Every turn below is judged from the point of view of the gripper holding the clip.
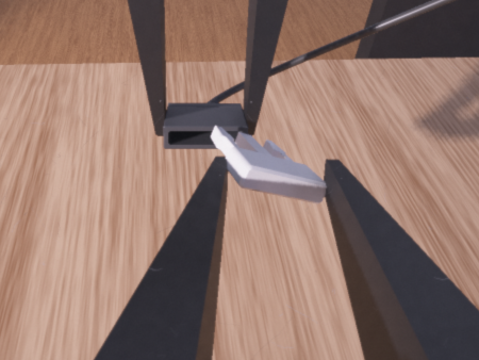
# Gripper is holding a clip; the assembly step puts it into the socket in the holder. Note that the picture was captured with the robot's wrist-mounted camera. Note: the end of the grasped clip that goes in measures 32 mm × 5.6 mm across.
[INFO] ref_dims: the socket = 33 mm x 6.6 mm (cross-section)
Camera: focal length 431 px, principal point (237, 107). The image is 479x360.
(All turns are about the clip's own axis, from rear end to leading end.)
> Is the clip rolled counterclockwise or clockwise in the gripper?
Clockwise
